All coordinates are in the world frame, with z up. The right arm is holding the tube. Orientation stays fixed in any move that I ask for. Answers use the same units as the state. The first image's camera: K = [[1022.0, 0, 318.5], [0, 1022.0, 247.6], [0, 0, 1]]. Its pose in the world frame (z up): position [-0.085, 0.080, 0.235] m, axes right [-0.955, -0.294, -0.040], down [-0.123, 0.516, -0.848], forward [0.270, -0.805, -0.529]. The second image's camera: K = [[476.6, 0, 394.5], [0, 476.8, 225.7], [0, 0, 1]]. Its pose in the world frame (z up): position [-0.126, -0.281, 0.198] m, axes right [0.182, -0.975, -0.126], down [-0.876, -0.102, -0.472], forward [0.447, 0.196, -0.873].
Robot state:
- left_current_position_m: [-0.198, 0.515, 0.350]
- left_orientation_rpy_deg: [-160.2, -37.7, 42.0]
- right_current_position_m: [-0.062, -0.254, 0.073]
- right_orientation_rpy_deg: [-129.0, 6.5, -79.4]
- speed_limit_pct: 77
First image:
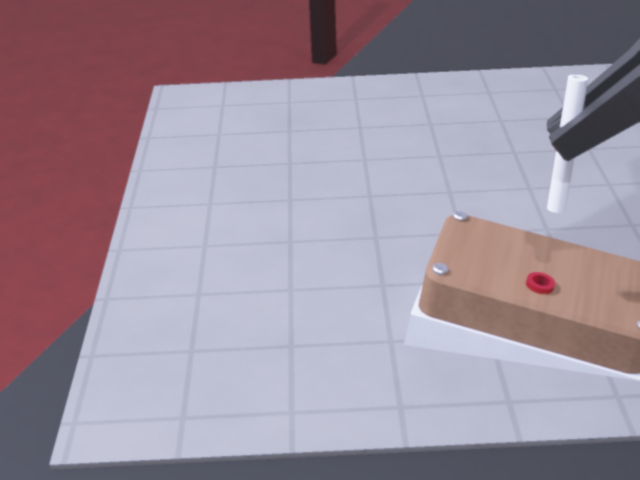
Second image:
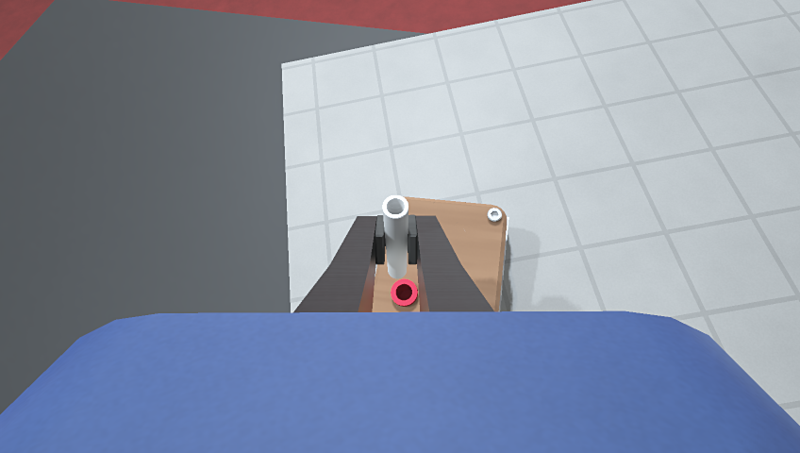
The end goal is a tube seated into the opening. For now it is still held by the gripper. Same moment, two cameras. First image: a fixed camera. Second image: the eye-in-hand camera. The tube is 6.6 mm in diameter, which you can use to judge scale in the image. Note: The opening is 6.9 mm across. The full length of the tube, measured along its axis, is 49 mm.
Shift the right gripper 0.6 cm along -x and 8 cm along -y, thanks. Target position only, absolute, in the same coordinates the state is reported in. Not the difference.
[-0.068, -0.334, 0.073]
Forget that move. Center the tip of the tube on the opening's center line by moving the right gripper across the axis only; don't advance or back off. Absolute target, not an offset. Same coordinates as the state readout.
[-0.064, -0.252, 0.073]
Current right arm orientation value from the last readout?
[-129.0, 6.5, -79.4]
